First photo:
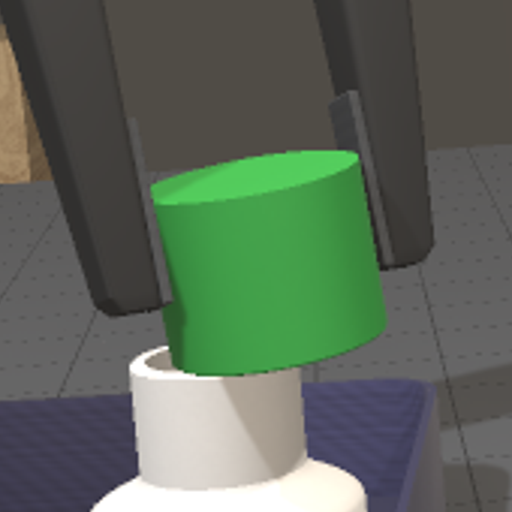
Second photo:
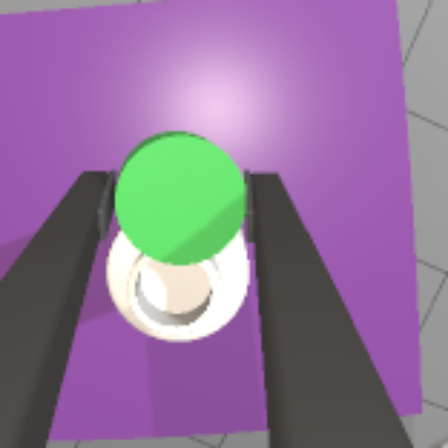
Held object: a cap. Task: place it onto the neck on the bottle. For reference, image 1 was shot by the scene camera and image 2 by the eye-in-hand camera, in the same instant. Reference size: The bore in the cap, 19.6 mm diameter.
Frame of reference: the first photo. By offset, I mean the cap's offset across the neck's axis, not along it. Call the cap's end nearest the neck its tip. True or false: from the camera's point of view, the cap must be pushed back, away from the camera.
True
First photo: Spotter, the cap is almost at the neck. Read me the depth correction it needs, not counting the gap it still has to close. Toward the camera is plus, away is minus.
-19.9 mm
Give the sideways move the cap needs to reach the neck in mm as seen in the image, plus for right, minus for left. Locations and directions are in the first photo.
-7.2 mm
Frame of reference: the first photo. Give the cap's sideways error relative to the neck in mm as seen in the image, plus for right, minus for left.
+7.2 mm
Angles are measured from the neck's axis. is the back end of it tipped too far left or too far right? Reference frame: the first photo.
left
